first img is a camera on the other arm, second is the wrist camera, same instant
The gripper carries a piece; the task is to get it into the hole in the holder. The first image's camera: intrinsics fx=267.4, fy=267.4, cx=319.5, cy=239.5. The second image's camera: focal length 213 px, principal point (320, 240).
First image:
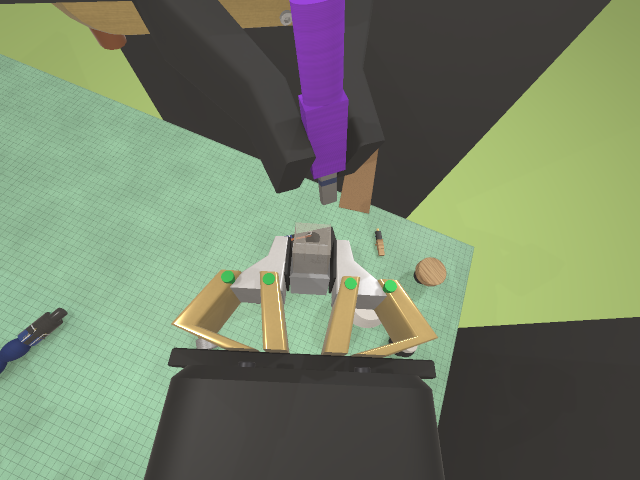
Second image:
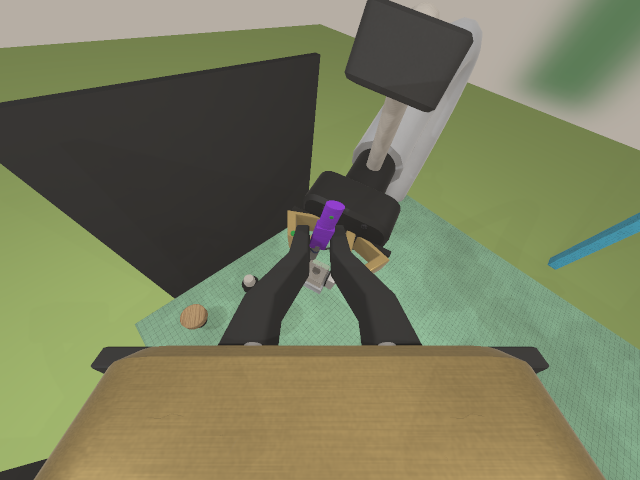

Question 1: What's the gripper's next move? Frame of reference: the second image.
Tilt the piece's back end 10.4° left and 5.3° down in the image, pivoting on its tip. Roll it 20.2° clockwise, as seen from its back end. Move the piece 3 mm right and 3 mm down in the image. Then guide it straight in.
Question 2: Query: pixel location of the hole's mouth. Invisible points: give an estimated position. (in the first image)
(312, 238)
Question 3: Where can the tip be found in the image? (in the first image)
(328, 199)
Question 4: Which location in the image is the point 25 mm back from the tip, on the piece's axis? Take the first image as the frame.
(325, 143)
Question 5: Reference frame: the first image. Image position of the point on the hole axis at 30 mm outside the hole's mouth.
(316, 184)
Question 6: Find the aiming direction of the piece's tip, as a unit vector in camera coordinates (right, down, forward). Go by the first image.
[0.06, 0.41, 0.91]
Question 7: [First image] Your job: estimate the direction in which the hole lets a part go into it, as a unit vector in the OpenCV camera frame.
[-0.06, 0.55, 0.83]
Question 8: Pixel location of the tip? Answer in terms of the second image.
(312, 256)
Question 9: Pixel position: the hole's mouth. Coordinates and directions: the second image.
(316, 270)
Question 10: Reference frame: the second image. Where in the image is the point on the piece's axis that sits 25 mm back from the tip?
(320, 237)
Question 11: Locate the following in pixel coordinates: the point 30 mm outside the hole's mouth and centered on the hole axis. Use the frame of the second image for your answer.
(317, 257)
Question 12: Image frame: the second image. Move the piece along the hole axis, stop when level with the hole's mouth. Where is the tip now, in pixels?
(311, 266)
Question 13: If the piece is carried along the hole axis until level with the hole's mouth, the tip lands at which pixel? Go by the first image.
(322, 240)
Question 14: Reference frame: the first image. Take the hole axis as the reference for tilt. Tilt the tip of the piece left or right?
Left
